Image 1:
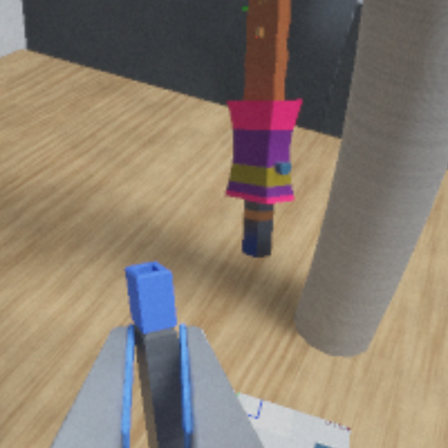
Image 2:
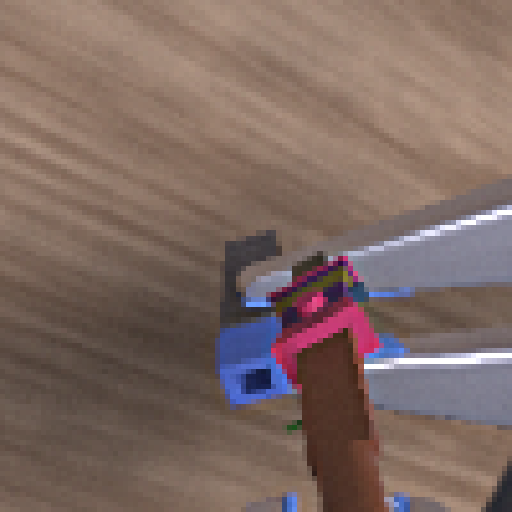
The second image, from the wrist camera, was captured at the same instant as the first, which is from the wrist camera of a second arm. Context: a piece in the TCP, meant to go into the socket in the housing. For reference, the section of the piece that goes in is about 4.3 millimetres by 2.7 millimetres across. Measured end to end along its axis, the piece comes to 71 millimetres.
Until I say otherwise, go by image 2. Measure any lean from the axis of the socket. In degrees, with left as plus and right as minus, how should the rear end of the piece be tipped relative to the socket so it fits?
+2°

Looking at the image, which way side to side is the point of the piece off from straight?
Left

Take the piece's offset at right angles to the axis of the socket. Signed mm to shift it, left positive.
7.5 mm

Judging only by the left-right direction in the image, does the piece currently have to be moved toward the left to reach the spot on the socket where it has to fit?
Yes

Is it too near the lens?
Yes

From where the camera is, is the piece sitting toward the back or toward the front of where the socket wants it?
front

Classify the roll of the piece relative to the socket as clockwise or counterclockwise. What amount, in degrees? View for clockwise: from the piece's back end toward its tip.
Unclear from this view: somewhere between 4° counterclockwise and 40° counterclockwise. A closer look or another angle would help.

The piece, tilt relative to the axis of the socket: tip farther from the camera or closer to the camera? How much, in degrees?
5° farther

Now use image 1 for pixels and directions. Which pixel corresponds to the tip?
[255, 254]

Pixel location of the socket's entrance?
[147, 268]

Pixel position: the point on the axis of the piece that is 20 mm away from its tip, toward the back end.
[262, 124]

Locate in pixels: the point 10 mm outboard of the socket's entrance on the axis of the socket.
[140, 211]

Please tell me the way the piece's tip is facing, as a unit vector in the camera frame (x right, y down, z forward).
[0.01, 0.94, 0.33]

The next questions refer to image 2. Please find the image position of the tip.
[312, 266]

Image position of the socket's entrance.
[253, 382]

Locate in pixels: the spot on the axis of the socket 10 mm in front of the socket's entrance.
[253, 426]

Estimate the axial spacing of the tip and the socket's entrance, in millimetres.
2.1

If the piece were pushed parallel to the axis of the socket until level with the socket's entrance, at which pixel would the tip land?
[311, 258]

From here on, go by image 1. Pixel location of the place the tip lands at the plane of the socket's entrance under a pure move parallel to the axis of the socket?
[256, 267]

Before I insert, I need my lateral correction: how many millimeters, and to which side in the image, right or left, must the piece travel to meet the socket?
18.1 mm, left

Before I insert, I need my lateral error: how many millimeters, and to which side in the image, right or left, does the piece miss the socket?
18.1 mm, right

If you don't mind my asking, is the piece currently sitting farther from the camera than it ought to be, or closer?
closer

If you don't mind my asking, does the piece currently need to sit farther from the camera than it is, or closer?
farther
